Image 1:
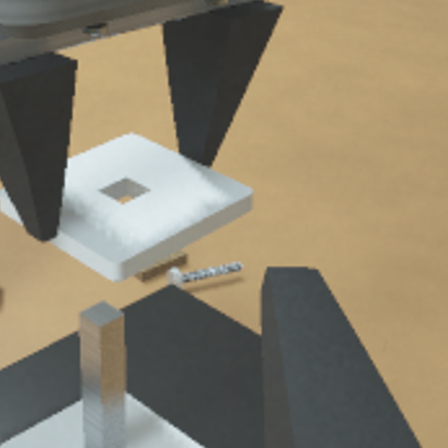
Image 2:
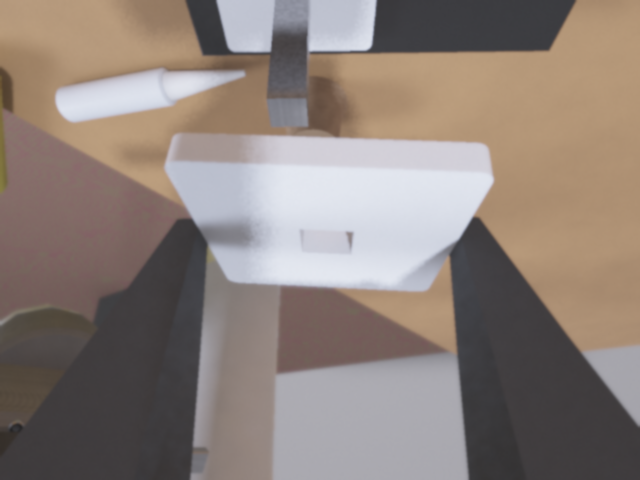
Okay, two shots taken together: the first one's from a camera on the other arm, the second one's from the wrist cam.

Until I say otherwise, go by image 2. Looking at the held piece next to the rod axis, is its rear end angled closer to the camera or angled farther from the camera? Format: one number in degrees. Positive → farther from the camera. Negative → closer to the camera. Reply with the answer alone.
+1
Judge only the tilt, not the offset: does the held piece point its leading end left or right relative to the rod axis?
Right
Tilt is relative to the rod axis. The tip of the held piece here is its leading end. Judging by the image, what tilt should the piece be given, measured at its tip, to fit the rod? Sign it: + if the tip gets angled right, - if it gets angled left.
-3°
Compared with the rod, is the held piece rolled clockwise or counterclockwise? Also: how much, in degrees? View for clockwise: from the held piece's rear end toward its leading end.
0°
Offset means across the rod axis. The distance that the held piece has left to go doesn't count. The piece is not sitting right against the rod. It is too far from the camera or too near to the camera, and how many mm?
Too near to the camera, by 1.0 mm.
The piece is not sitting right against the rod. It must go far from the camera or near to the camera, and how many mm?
Far from the camera, by 1.0 mm.
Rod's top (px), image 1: (101, 313)
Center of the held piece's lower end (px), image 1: (125, 209)
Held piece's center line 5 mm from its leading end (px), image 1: (124, 190)
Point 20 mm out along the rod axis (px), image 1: (100, 242)
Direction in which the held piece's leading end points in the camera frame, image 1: [0.05, 0.79, 0.61]
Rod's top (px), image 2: (287, 113)
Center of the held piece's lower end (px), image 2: (328, 217)
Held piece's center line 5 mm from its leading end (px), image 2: (326, 242)
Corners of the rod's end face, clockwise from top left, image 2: (266, 98), (306, 98), (307, 126), (271, 126)
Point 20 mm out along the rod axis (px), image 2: (283, 192)
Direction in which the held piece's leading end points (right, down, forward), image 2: [0.06, -0.89, 0.45]
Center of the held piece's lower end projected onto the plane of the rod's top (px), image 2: (327, 111)
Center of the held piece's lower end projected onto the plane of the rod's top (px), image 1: (125, 299)
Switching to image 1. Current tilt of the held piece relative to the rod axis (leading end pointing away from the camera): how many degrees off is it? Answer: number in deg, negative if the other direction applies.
+3
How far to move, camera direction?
5.8 mm toward the camera.
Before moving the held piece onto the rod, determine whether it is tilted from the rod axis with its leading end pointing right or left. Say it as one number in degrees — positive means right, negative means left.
+2
